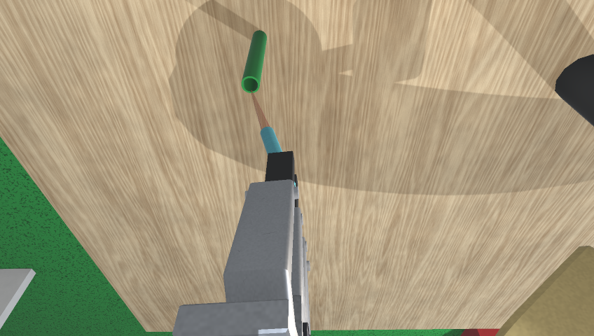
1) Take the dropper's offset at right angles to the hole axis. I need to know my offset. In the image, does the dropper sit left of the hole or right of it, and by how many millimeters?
Right of it, 1.4 mm
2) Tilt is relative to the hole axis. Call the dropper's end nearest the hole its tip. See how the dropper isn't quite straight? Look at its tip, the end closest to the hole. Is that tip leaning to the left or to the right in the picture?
Left
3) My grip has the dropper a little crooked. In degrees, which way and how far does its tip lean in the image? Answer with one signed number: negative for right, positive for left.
14.0°
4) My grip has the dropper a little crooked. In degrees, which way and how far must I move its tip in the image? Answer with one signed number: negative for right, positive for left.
-14.0°
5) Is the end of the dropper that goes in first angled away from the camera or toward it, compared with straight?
away
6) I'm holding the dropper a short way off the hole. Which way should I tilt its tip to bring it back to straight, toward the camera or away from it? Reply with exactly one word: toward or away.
toward
